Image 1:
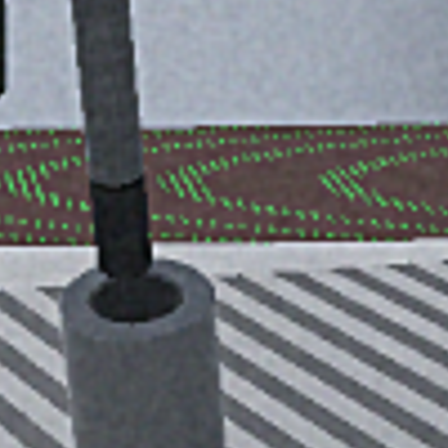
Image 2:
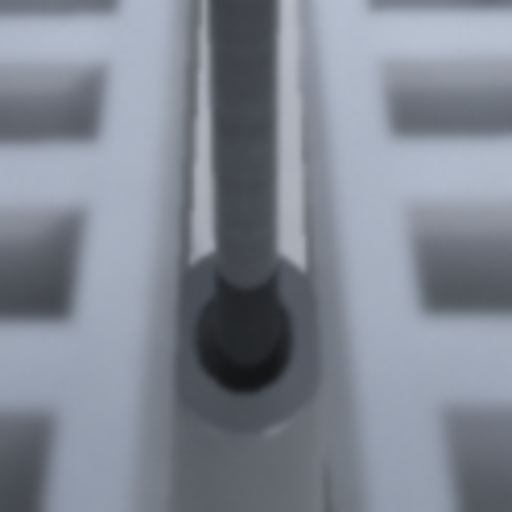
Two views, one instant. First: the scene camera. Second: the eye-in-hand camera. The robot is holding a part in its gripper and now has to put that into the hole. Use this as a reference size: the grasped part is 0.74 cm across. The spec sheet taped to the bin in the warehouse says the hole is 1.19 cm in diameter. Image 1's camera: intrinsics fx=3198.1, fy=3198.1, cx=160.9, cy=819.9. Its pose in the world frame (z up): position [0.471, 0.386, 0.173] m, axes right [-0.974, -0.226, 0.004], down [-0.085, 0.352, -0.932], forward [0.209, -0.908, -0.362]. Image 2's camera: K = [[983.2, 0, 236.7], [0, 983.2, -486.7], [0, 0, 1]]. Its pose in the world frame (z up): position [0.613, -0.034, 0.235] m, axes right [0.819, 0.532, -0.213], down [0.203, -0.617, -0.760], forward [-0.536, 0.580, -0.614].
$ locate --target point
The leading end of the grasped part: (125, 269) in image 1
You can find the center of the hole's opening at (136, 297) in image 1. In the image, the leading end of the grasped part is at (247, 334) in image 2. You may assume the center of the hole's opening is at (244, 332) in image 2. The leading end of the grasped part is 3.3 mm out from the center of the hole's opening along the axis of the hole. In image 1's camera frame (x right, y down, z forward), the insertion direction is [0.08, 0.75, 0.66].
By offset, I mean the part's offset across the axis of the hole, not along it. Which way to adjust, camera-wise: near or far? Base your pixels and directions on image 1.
Near.

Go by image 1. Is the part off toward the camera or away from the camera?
away from the camera

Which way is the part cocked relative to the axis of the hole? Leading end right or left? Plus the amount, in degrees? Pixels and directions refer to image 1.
left, 0.1 deg

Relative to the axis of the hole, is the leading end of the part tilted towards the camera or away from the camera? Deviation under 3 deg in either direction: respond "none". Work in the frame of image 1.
none
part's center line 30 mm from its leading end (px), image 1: (106, 66)
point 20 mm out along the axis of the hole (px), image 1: (123, 164)
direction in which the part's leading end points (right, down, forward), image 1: [0.07, 0.75, 0.66]
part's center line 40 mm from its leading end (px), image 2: (244, 98)
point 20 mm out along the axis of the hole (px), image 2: (242, 225)
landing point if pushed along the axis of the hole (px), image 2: (247, 351)
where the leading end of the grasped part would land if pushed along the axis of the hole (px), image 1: (127, 291)
